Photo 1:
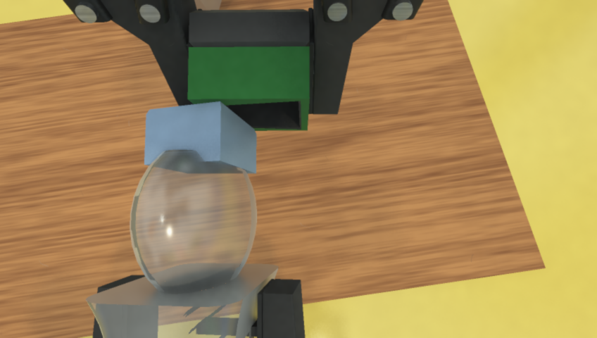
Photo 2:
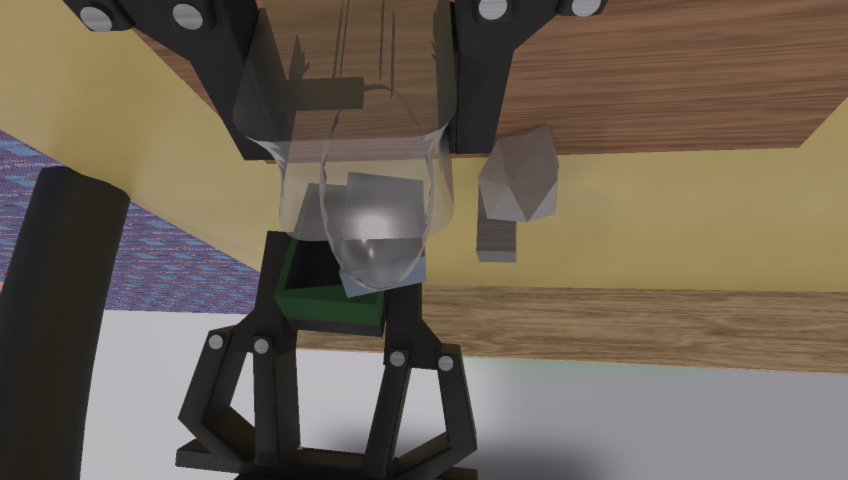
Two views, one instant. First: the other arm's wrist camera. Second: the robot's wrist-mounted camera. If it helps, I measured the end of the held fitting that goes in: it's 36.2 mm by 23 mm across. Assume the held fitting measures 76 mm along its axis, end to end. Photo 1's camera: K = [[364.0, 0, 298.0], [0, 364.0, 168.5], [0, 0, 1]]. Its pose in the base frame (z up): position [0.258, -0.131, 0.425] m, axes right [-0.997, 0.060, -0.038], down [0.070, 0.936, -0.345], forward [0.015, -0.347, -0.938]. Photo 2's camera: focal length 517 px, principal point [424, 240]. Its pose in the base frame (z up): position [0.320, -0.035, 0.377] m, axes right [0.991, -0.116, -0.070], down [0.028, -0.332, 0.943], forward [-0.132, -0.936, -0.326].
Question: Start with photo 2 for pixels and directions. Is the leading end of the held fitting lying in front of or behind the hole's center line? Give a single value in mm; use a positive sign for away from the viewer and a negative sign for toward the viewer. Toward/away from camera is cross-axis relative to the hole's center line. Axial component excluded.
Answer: -7.6

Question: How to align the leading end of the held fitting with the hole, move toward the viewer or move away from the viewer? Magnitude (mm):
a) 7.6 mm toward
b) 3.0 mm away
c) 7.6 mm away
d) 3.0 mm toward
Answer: c

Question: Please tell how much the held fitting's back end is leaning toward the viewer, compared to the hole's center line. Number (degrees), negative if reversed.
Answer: 1

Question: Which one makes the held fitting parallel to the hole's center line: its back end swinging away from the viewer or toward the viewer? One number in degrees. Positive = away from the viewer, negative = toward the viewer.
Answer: 1

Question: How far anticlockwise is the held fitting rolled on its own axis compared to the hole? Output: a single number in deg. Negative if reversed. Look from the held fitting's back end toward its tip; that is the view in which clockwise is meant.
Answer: 7

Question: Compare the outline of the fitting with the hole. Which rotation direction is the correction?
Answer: Clockwise
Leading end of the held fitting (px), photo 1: [205, 118]
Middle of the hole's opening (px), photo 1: [259, 117]
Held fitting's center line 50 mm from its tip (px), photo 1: [201, 286]
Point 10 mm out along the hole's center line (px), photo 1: [259, 149]
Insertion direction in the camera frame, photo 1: [0.00, -1.00, 0.08]
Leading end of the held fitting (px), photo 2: [388, 246]
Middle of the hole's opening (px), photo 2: [339, 238]
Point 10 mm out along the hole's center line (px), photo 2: [334, 219]
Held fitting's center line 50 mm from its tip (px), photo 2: [369, 130]
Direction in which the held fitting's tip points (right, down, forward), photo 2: [0.03, 0.55, 0.83]
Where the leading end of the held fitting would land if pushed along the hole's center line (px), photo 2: [389, 248]
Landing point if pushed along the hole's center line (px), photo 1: [205, 116]
